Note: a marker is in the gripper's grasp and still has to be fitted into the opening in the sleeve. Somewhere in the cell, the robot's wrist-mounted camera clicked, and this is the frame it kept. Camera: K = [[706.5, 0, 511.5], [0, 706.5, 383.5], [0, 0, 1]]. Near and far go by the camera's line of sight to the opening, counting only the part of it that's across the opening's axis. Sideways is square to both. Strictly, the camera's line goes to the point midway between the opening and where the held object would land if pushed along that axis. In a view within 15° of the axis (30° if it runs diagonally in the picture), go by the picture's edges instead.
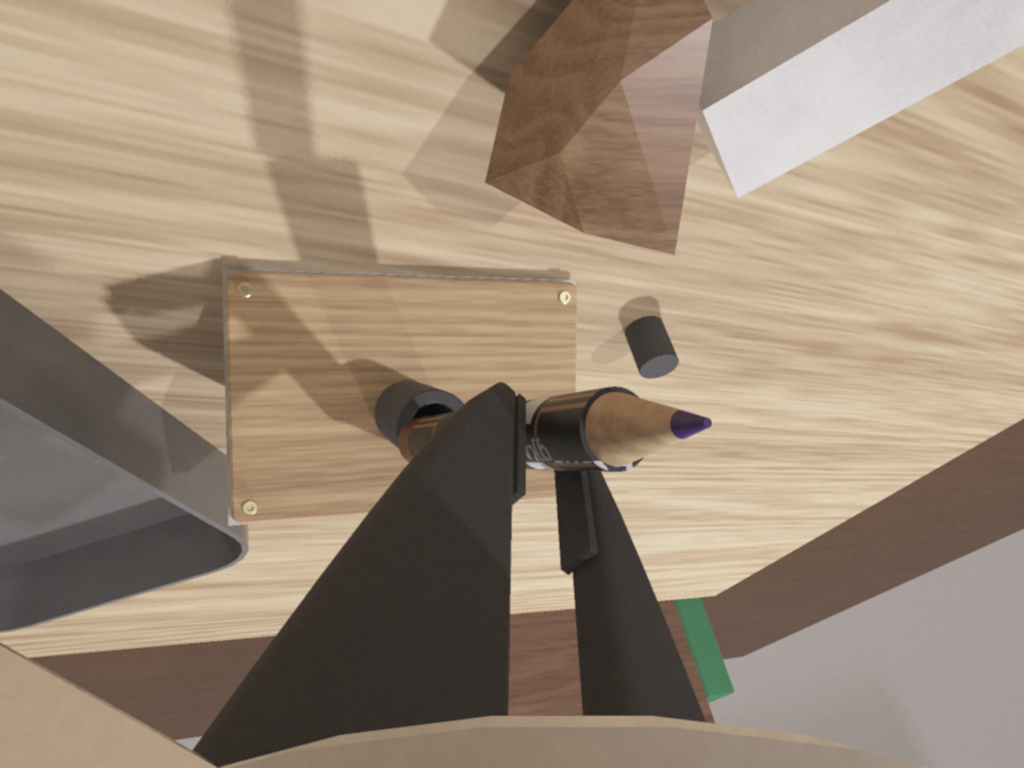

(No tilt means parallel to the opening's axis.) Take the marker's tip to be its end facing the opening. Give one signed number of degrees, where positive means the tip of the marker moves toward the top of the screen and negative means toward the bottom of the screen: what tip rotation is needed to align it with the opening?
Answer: 11

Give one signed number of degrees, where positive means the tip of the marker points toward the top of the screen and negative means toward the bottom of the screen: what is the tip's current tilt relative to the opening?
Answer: -11

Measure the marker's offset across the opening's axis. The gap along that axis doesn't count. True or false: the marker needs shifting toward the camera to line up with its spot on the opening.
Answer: False

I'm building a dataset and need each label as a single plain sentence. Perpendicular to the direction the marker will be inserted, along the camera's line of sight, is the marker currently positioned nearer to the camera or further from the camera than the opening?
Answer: It is positioned nearer to the camera.

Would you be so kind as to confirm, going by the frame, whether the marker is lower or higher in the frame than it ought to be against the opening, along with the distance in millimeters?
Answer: Lower, 5 mm

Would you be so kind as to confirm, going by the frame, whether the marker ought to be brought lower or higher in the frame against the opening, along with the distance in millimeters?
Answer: Higher, 5 mm

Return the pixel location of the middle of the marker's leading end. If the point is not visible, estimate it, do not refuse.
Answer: [419, 442]

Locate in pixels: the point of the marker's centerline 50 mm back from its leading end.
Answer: [493, 437]

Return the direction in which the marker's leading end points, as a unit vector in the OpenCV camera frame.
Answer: [-0.43, 0.09, 0.90]

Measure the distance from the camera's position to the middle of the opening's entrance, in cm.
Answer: 19.8 cm

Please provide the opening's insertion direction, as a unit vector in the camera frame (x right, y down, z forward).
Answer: [-0.34, -0.07, 0.94]

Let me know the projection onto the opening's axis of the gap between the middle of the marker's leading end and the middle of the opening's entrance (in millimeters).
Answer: 1 mm

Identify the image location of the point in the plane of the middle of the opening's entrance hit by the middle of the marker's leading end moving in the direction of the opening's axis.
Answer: [418, 441]

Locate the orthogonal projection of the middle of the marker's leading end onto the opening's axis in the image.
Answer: [435, 428]
